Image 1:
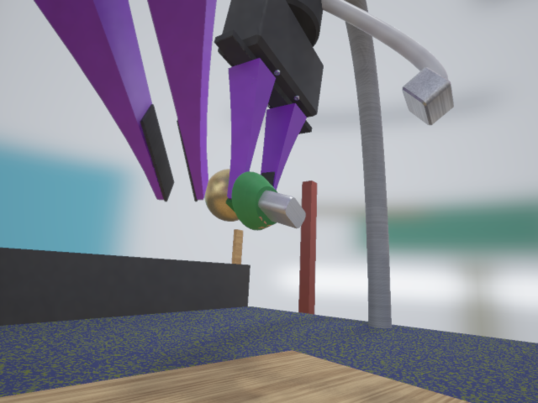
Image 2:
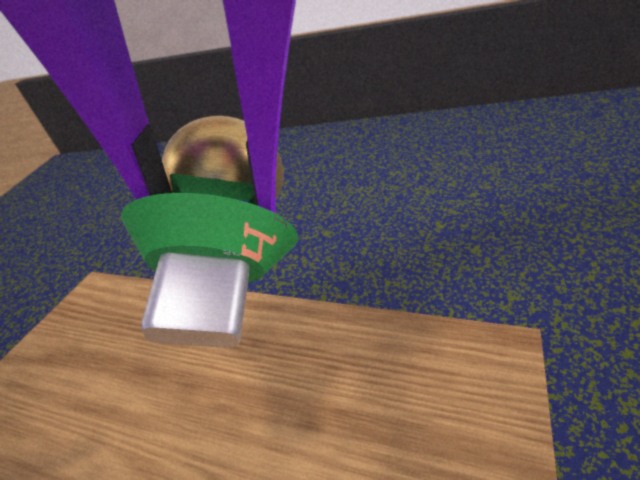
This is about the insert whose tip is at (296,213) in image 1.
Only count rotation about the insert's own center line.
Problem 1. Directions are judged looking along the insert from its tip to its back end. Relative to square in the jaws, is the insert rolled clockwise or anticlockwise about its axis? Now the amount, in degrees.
Clockwise, 12°
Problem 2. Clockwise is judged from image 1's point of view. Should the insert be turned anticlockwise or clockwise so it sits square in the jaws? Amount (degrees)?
Anticlockwise, 12°
